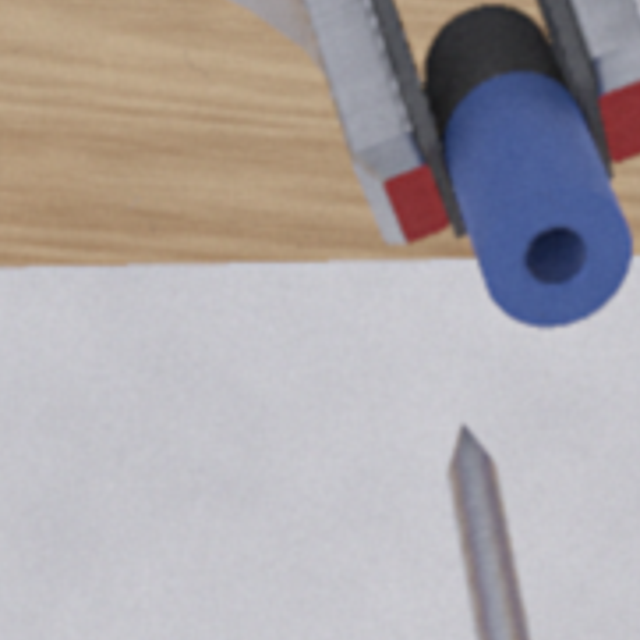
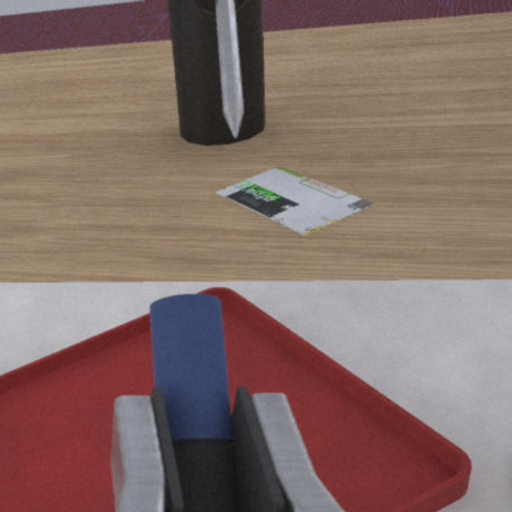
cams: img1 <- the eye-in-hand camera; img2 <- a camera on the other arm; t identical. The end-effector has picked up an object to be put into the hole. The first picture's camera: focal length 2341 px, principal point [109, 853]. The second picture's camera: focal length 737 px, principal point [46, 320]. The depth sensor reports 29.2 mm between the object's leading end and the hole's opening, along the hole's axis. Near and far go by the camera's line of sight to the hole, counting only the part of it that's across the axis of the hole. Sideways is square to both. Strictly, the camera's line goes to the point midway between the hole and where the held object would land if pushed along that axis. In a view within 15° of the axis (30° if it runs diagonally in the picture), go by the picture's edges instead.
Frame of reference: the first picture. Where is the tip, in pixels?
[463, 427]

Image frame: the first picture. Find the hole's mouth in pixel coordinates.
[557, 258]

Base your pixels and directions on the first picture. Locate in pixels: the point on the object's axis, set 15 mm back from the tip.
[489, 563]

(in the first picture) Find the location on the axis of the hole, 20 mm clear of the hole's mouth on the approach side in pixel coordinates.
[601, 378]

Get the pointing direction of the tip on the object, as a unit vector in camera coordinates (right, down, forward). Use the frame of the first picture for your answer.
[-0.01, -0.72, 0.69]

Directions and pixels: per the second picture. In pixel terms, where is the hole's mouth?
[185, 304]

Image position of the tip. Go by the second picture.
[235, 136]

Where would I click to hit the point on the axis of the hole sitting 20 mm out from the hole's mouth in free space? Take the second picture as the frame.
[176, 199]

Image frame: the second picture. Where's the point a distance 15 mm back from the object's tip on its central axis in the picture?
[230, 69]

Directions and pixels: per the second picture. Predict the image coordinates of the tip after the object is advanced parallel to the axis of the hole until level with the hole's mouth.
[252, 293]

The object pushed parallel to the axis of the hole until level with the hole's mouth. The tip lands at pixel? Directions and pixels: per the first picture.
[415, 245]

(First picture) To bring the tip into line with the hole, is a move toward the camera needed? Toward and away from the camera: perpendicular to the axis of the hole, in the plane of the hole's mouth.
No

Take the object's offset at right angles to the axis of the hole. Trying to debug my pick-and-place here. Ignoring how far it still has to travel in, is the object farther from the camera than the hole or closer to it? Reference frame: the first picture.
Closer

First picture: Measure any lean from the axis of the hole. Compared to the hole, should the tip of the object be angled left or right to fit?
Left.

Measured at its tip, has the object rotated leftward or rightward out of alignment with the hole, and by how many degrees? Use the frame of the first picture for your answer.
Rightward, 2.9°

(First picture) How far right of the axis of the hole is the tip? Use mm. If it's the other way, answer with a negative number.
-10

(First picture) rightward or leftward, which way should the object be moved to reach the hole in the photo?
rightward

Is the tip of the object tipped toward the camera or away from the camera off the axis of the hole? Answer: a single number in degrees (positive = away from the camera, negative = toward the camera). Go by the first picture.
-6.2

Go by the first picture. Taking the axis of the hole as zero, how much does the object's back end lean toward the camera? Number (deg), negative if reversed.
-6.2
